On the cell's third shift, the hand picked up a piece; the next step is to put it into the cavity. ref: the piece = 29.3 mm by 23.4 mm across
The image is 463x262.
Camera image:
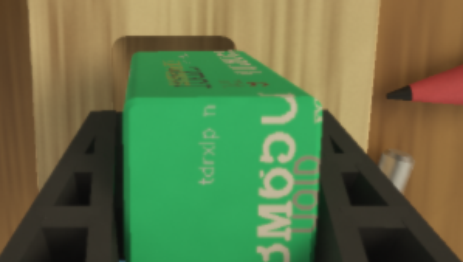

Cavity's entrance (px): [172, 110]
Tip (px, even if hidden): [188, 121]
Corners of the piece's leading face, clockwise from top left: [134, 55], [244, 53], [240, 185], [136, 185]
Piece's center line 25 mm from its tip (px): [199, 154]
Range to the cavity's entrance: 13.3 cm
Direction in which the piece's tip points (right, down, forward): [0.04, -0.21, 0.98]
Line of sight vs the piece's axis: 13°
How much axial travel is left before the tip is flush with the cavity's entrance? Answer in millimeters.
Can't tell exactly from nearly end-on: about 5 to 19 mm. A side view would settle it.
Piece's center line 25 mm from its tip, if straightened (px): [181, 160]
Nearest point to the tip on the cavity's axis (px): [170, 119]
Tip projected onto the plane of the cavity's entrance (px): [190, 112]
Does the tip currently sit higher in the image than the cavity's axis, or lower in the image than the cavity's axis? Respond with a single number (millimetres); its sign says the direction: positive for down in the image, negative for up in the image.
0.3
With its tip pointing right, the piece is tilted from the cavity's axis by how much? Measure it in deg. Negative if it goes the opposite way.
-7
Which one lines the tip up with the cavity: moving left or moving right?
Left
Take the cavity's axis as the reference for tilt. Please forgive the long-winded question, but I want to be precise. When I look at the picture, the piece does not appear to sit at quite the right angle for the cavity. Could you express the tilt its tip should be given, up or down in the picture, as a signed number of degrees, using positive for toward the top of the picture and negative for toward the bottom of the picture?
+2°
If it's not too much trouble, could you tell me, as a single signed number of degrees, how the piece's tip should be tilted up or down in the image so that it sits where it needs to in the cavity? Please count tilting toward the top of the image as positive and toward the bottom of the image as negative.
+2°
